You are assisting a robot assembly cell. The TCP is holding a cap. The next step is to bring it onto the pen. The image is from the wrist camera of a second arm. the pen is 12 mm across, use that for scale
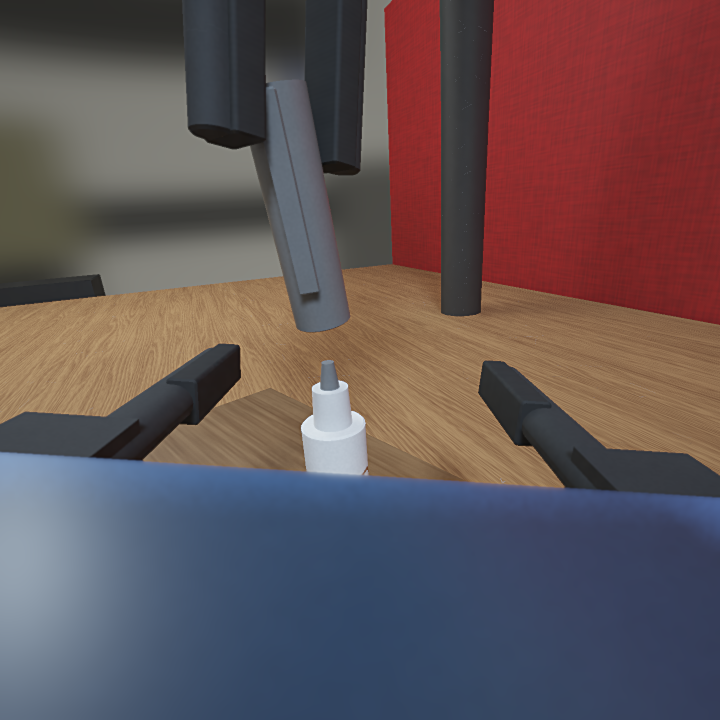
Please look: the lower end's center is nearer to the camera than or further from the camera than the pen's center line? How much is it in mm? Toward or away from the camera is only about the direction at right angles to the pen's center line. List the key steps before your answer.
Lower end at (323, 321), pen at (327, 362)
Gap along the axis ≈ 11.7 mm
Pushed straight on, it lands at (326, 359)
Its miss has a component of 2.3 px further from the camera
Scale that way ≈ 1.11 px/mm
Offset = 2.3 / 1.11 = 2.1 mm
=> 2.1 mm further

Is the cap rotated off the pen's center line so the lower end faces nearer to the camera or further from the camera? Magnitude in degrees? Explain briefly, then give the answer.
If it were straight, the cap would be seen about 76° from end-on
It's seen about 70° from end-on
Its back end leans 76 - 70 = 6° nearer to the camera, so its lower end points further from the camera
=> 6° further

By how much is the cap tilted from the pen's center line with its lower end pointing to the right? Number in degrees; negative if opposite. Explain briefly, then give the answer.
Lower end at (323, 321)
50 mm back along its center line: (279, 122)
If it were straight, that would be at (305, 123)
The difference has a component of 25.1 px to the left
At about 4.21 px/mm, that's 25.1 / 4.21 = 6.0 mm
Its back end leans asin(6.0 / 50) = 7° that way, so its lower end points to the right
=> 7
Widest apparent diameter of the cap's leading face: 55 px
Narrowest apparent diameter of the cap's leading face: 19 px
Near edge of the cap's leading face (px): (324, 331)
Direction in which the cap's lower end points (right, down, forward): [0.16, 0.88, 0.45]
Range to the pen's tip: 12.2 cm
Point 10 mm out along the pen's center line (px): (324, 328)
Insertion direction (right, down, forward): [0.06, 0.94, 0.34]
